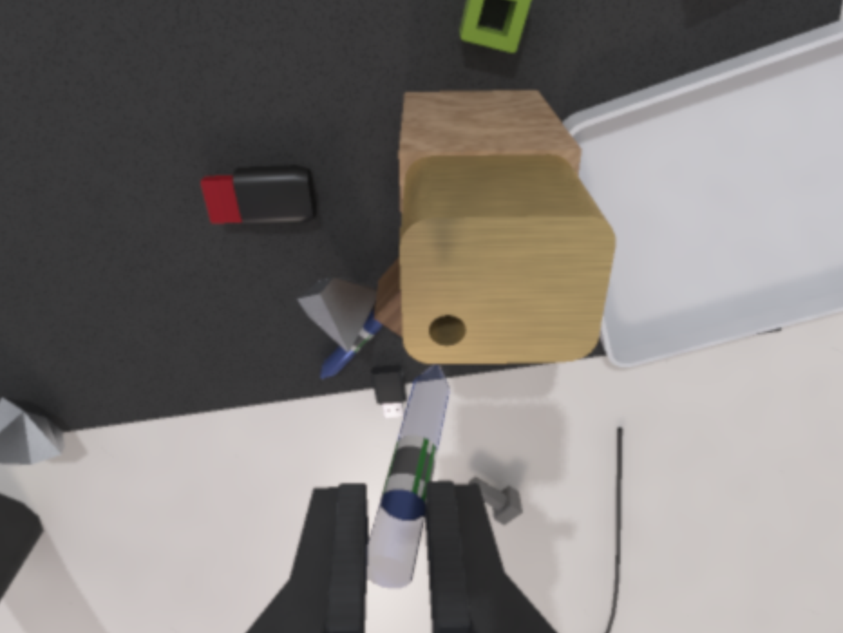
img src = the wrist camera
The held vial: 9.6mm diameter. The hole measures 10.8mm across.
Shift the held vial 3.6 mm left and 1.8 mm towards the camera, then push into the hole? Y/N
No. That move goes the wrong way. Tilt the held vial's tail end 10 degrees right, pivoting on its tip. Move the held vial 3.6 mm right and 1.8 mm towards the camera. Then slide it straight in.

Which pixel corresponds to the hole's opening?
(447, 330)

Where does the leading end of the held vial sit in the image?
(436, 367)

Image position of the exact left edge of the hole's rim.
(428, 331)

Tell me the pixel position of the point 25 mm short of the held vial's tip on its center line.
(420, 433)

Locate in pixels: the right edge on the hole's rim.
(466, 329)

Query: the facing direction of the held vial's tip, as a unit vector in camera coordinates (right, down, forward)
[0.17, -0.54, 0.82]

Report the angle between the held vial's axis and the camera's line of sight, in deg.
39

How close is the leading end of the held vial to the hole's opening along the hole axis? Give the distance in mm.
14.6 mm

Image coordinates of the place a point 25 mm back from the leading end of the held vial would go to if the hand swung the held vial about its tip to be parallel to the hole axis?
(438, 434)

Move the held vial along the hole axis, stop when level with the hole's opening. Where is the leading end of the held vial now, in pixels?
(434, 336)
